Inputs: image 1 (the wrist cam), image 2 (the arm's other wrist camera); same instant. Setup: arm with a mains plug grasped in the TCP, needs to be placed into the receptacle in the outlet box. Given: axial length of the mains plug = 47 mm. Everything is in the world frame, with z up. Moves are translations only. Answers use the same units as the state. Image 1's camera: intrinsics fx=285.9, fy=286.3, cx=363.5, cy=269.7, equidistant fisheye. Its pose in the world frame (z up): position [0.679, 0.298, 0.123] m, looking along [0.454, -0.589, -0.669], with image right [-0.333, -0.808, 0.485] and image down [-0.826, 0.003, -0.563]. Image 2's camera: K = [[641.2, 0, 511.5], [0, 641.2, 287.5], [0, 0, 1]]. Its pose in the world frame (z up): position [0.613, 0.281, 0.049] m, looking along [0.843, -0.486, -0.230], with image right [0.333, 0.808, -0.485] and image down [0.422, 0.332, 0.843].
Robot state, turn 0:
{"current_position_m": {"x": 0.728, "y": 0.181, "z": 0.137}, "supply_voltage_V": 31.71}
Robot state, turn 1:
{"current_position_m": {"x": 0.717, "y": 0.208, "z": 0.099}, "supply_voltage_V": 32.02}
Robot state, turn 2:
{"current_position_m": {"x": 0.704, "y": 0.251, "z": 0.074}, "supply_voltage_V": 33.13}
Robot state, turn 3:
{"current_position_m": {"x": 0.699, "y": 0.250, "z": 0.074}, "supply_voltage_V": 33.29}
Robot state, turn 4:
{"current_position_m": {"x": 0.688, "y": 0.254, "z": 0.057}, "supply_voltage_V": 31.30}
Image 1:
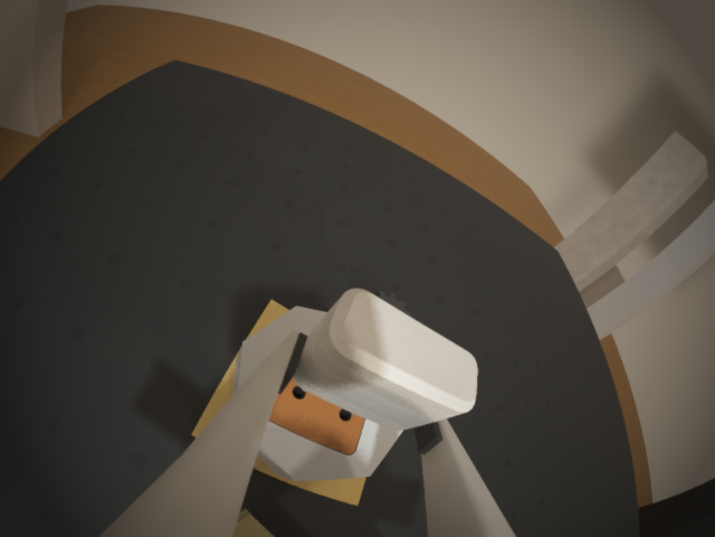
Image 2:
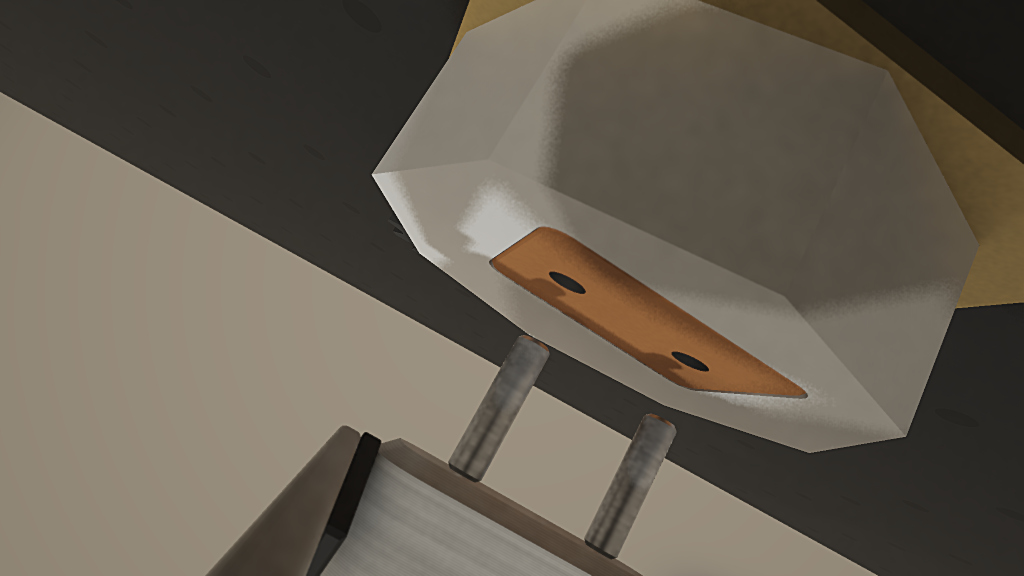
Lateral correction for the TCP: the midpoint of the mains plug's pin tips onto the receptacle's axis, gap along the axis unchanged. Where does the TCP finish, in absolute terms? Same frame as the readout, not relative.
{"x": 0.688, "y": 0.254, "z": 0.057}
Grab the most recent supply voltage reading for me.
31.30 V
